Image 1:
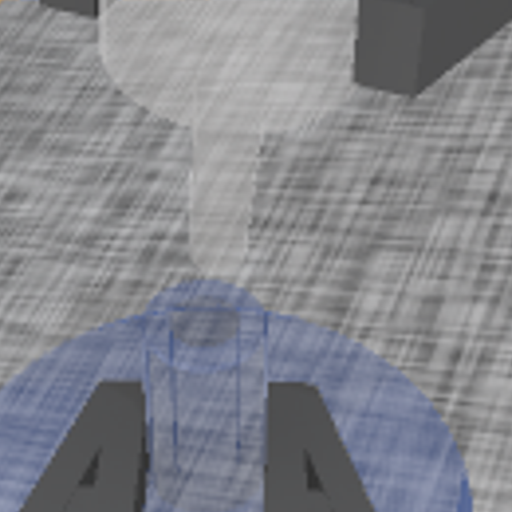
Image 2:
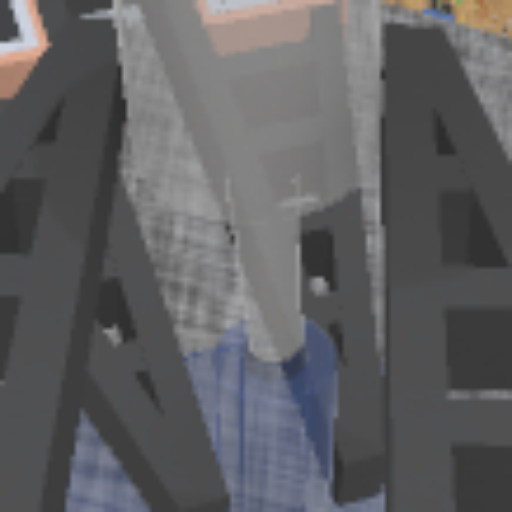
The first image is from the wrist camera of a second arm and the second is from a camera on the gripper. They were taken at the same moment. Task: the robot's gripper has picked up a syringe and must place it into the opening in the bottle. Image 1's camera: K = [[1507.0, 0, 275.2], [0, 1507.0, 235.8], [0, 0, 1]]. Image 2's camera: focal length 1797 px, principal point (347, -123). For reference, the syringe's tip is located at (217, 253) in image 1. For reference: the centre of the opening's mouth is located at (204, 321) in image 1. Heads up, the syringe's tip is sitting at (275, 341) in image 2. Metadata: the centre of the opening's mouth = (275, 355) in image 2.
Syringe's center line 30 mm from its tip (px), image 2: (250, 45)

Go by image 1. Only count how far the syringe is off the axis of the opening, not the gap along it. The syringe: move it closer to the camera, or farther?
Closer

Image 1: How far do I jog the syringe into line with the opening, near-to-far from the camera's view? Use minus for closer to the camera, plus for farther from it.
-3.0 mm
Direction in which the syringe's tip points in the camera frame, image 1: [-0.08, 0.71, 0.70]

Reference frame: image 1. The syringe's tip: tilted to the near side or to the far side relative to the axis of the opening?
Far side

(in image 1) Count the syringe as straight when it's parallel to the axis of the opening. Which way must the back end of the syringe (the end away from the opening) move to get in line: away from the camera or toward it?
Away from the camera
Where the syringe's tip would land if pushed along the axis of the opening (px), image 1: (218, 295)

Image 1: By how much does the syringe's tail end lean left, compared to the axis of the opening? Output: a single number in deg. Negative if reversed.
-3.7

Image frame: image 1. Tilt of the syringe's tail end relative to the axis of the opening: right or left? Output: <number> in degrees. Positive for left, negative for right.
-3.7
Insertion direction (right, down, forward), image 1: [-0.02, 0.73, 0.68]
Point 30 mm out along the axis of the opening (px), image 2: (278, 72)
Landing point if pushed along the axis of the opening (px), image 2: (275, 383)
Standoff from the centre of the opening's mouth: 4.8 mm

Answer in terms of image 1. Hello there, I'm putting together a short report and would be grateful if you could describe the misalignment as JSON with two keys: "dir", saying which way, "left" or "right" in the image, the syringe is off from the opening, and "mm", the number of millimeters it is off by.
{"dir": "right", "mm": 1.2}

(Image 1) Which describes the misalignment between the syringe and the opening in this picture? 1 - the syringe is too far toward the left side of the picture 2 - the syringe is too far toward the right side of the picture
2

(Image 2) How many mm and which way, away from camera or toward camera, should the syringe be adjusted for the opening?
3.2 mm away from the camera.

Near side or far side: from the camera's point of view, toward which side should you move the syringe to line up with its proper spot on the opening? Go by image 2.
Far side

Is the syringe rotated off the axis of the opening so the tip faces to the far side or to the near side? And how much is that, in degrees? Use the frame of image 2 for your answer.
Near side, 0.3 degrees
